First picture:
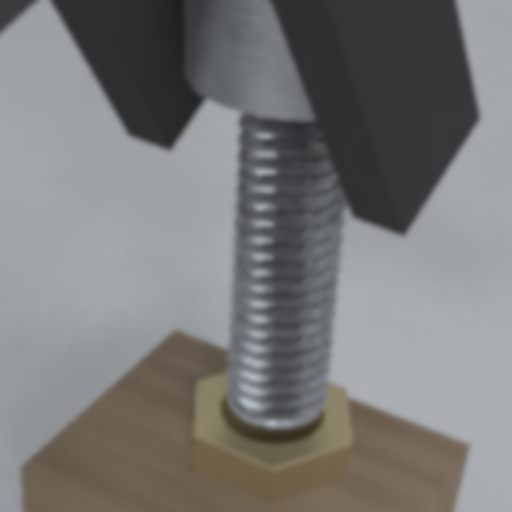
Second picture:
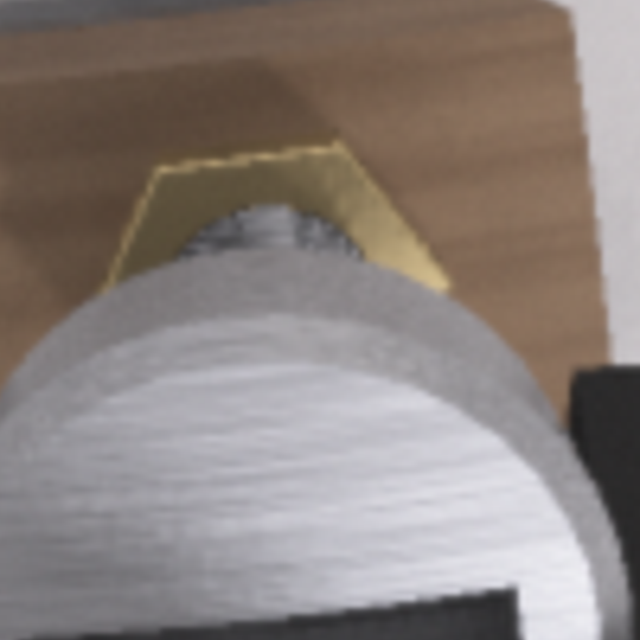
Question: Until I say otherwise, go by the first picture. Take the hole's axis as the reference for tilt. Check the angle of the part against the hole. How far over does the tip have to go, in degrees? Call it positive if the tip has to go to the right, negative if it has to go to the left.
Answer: -1.6°
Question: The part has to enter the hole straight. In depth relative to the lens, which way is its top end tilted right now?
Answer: Away from the lens
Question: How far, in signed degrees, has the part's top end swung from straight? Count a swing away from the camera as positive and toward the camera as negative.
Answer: +2.1°
